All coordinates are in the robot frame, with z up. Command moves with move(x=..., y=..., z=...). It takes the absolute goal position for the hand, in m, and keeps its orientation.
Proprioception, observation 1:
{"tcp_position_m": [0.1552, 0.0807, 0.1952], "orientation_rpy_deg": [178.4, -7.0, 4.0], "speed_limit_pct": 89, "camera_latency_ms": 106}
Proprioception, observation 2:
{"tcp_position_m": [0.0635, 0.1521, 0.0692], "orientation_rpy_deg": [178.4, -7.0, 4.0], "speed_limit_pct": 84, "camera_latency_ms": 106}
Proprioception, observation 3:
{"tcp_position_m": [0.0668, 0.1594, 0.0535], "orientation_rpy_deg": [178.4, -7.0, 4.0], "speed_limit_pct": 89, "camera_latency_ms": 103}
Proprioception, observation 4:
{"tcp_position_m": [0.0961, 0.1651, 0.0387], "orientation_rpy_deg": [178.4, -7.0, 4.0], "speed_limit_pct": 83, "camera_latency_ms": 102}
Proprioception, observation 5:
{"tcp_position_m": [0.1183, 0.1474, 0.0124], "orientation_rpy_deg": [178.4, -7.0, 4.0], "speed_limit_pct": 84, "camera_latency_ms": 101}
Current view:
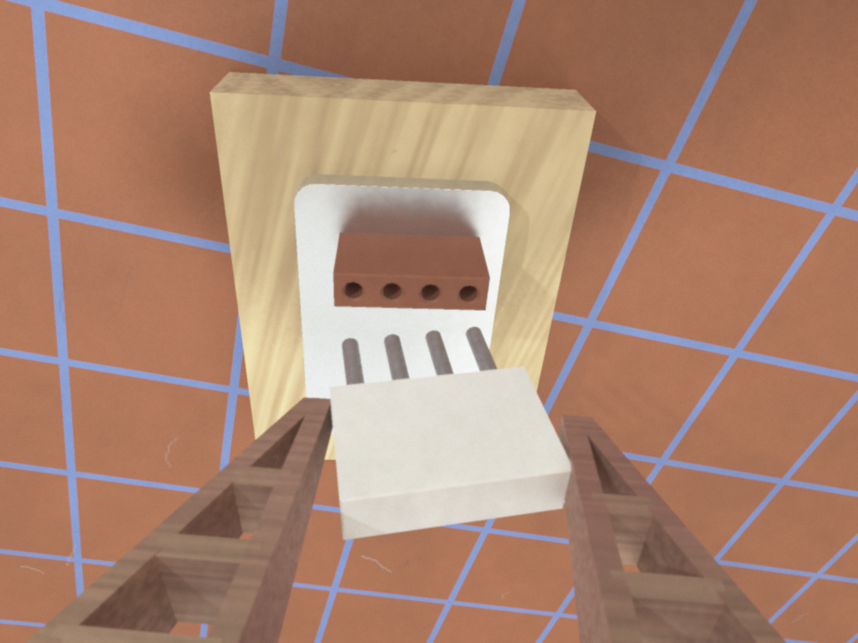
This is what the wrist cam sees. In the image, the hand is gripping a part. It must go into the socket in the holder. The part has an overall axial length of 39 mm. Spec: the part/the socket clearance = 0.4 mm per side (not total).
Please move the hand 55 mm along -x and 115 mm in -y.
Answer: move(x=0.0633, y=0.0324, z=0.0124)
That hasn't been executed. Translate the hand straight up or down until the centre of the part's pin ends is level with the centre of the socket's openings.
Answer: move(x=0.1183, y=0.1474, z=-0.0007)
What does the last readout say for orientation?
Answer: [178.4, -7.0, 4.0]
